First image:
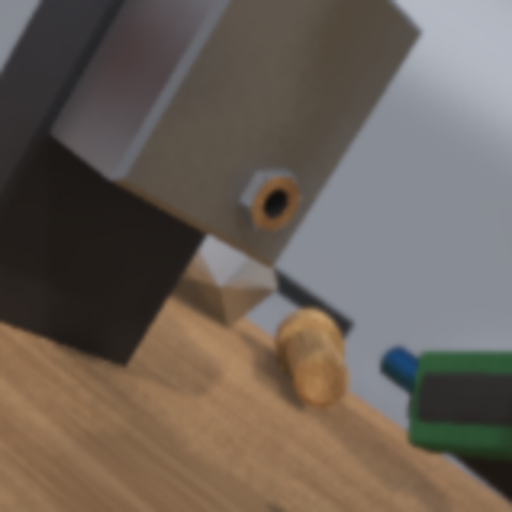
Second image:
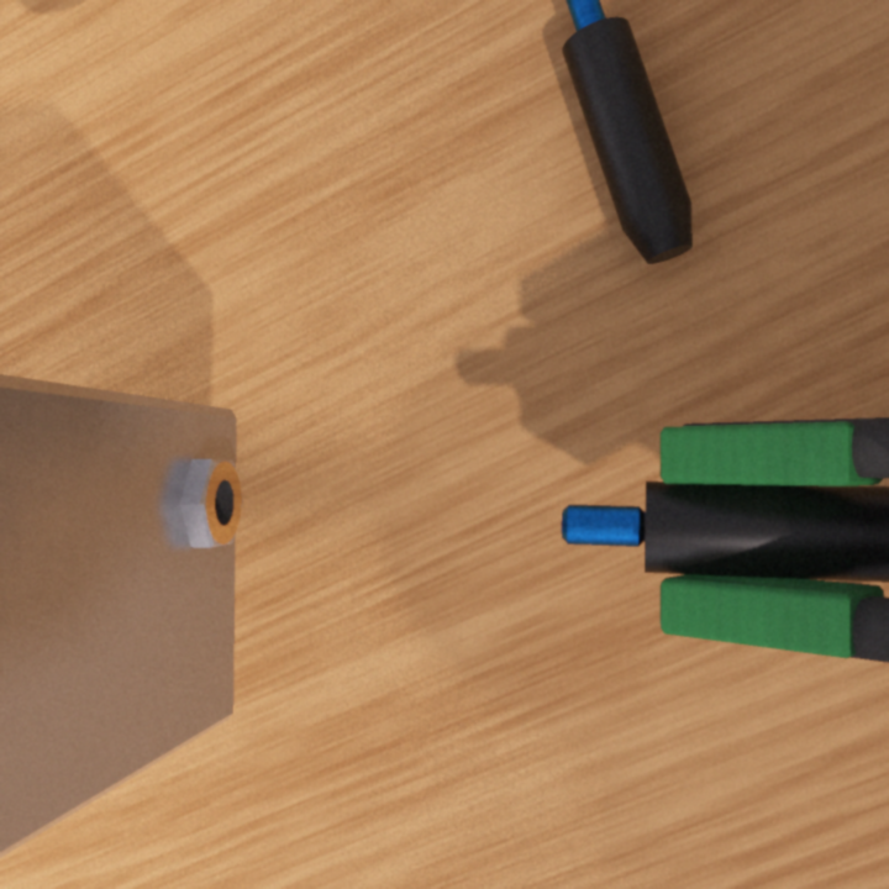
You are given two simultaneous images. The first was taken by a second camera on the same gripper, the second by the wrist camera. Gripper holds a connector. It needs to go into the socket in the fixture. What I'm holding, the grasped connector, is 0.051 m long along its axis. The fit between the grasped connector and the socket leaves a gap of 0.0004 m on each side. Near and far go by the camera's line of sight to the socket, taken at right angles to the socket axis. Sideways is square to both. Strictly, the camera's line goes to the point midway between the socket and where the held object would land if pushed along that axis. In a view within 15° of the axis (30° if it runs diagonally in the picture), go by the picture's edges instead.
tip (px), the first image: [389, 358]
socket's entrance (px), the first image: [275, 203]
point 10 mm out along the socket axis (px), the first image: [306, 223]
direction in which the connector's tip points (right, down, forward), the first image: [-0.54, -0.47, 0.70]
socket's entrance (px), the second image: [224, 502]
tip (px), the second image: [562, 524]
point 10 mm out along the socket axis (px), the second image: [295, 503]
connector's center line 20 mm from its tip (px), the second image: [714, 528]
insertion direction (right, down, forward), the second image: [-0.98, 0.00, 0.20]
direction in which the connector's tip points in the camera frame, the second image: [-0.98, -0.01, 0.20]
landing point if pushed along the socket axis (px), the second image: [256, 519]
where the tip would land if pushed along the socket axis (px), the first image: [236, 246]
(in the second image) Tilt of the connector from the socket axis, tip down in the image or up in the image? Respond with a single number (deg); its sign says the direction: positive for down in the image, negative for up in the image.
-1
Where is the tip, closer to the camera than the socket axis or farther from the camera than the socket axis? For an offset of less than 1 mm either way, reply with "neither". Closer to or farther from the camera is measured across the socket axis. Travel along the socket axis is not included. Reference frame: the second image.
farther
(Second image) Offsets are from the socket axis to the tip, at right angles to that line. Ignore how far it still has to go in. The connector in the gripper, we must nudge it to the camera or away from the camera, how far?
To the camera, 11 mm.
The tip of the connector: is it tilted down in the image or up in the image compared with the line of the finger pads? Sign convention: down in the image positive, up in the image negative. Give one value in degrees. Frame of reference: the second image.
-1
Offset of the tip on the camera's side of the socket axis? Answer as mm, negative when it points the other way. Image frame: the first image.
2
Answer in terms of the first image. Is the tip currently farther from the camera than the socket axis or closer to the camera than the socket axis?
closer
